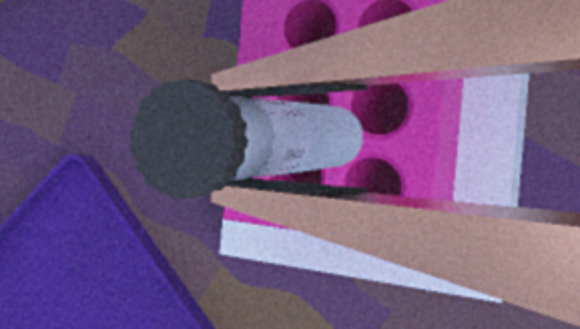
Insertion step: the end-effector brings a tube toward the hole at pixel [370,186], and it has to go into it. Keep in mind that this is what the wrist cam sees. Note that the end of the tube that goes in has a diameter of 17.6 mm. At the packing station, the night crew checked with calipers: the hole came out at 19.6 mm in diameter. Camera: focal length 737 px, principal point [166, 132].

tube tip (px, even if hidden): [333, 136]
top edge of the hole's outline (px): [370, 157]
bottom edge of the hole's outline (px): [371, 215]
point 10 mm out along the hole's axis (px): [363, 186]
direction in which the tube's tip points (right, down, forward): [0.50, 0.00, 0.87]
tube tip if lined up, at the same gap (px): [336, 186]
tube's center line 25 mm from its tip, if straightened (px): [305, 131]

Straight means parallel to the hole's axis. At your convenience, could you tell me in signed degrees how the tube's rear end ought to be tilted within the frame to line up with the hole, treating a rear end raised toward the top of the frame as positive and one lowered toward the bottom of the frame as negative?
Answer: +3.3°

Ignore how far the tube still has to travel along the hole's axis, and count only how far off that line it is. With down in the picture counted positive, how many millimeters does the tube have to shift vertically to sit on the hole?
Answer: 14.7 mm

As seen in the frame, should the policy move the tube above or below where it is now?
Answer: Below
